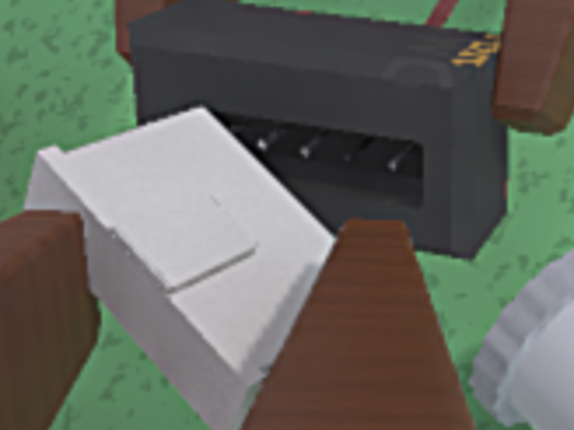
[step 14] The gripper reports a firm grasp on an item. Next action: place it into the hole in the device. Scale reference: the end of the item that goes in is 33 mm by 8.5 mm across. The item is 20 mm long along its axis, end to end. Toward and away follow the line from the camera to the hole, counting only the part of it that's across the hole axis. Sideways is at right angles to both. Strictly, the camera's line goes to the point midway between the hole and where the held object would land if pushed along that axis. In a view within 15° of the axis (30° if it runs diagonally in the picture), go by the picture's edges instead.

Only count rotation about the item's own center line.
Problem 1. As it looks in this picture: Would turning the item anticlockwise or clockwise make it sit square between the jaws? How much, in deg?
27 deg anticlockwise
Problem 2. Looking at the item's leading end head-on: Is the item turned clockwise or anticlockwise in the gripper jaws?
Anticlockwise
